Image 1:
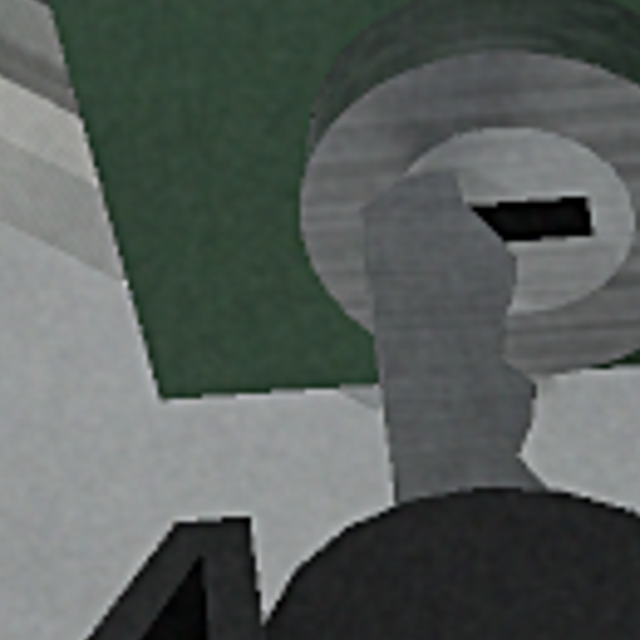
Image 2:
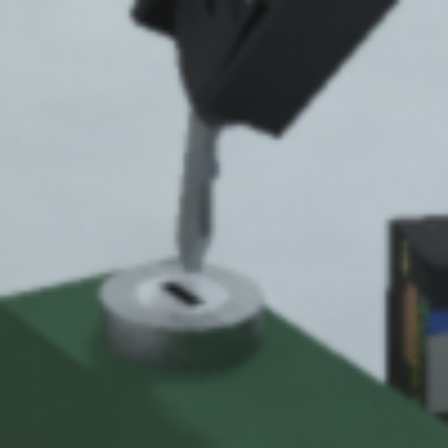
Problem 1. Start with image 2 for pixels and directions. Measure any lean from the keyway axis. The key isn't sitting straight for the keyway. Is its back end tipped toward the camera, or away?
Toward
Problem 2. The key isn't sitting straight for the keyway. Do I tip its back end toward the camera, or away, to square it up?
Away
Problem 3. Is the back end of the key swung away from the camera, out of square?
No
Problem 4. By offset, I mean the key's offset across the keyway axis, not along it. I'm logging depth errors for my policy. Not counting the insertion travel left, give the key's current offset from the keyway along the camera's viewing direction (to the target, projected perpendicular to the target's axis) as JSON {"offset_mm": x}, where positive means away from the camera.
{"offset_mm": 6}
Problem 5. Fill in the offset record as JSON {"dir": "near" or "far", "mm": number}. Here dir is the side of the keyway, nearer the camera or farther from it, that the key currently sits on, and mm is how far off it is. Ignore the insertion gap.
{"dir": "far", "mm": 6}
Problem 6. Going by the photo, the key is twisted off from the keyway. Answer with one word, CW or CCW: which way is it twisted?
CW
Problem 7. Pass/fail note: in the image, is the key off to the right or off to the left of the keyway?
Off to the right
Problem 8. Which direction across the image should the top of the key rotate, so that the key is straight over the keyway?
Left
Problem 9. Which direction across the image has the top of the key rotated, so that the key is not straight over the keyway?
Right
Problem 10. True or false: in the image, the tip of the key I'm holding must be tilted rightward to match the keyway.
True
